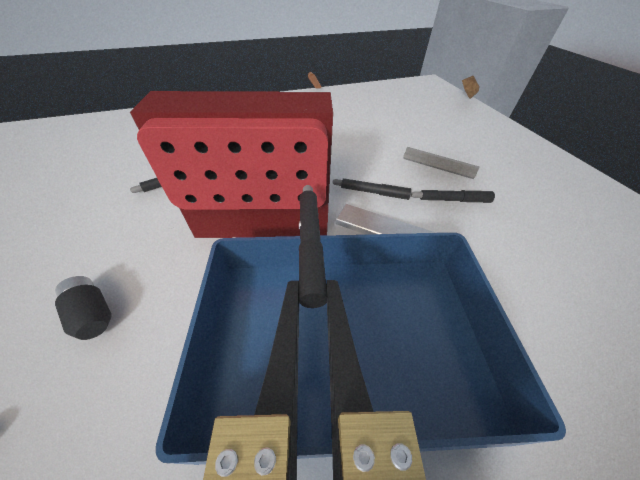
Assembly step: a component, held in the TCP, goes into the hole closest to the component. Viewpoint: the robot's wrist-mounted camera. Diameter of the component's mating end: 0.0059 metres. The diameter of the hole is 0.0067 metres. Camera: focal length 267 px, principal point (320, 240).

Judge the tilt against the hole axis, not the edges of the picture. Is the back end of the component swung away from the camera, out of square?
No
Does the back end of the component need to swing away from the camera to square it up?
Yes
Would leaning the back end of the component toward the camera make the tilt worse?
Yes
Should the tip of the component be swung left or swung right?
It should be swung right.
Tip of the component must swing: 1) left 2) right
2
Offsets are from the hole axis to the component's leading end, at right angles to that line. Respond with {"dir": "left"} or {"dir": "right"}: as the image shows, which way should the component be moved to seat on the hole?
{"dir": "left"}
